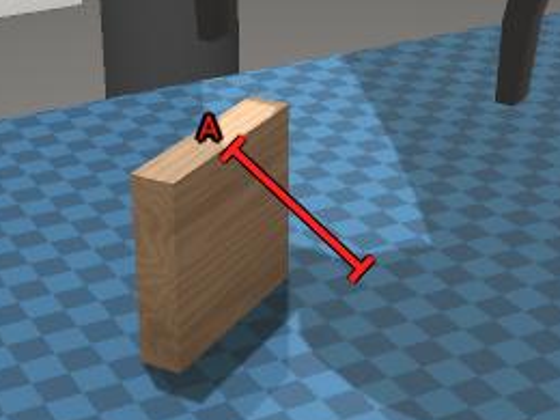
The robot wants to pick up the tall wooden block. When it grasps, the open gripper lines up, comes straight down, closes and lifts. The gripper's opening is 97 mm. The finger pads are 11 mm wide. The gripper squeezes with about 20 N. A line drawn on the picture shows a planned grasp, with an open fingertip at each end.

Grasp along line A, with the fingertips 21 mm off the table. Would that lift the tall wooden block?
No.
